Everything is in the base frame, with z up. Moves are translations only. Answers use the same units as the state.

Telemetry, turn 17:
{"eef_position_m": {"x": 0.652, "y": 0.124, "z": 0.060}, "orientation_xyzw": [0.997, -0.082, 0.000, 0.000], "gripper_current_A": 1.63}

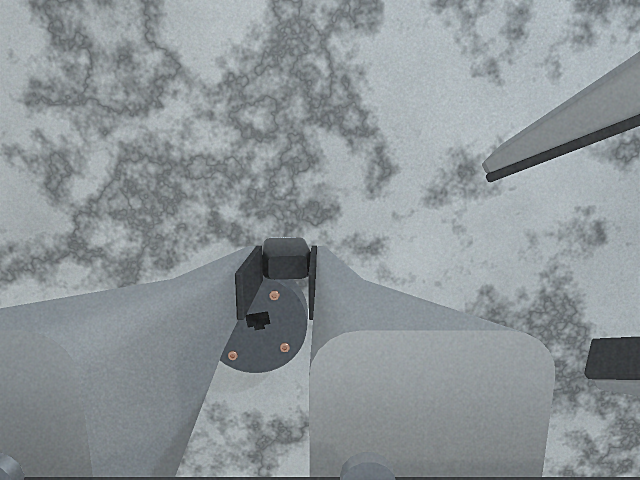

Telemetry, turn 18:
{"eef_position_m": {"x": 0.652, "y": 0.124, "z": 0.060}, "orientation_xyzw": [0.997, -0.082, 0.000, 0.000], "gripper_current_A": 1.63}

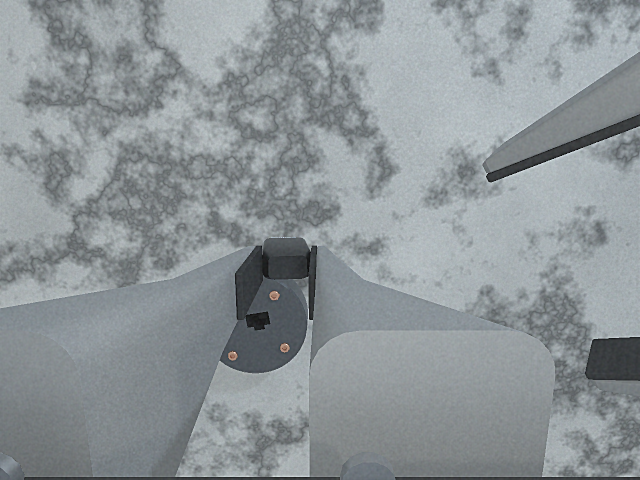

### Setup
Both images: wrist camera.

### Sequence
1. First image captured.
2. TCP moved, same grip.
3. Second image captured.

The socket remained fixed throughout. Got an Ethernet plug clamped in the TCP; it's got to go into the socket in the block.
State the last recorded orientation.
[0.997, -0.082, 0.000, 0.000]
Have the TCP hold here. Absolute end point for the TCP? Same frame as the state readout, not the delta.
{"x": 0.652, "y": 0.124, "z": 0.060}
